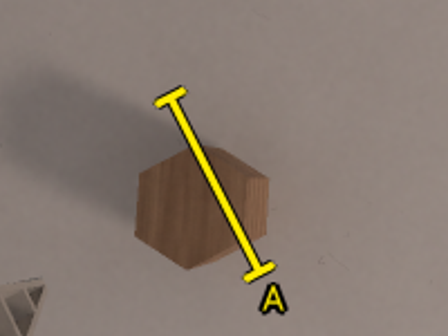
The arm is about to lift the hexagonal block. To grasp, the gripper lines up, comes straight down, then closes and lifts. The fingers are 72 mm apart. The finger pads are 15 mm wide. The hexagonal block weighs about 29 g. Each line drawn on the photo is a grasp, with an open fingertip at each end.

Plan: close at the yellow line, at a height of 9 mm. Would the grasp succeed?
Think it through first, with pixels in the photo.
Open fingertips: [170, 97] and [259, 271]
Way in: clear.
The fingers overlap it by 34 mm from their tips.
Width at the pads: 36 mm
Once gripped, the pads press on it head-on.
Weight: about 29 g
Center of mass: [206, 205], 4 mm horizontally from the middle of where it's gripped
The pads can hold that.
Answer: Yes
